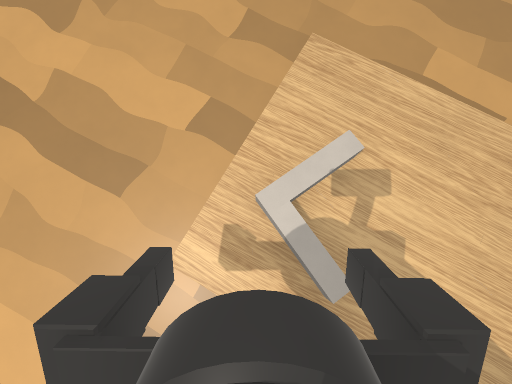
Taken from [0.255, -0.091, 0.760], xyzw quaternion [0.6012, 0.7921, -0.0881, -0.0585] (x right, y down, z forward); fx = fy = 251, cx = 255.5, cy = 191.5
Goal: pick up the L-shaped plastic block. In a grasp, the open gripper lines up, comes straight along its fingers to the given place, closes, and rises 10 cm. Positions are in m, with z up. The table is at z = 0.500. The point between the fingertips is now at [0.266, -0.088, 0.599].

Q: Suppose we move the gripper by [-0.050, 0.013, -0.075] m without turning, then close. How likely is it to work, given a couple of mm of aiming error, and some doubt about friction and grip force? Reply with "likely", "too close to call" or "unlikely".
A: too close to call

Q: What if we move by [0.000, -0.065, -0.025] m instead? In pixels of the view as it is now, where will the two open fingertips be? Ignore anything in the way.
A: [101, 236] and [247, 237]

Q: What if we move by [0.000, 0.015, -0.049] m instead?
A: [210, 264] and [343, 266]

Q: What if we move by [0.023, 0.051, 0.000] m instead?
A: [241, 327] and [424, 329]

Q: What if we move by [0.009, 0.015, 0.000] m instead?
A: [191, 285] and [368, 287]
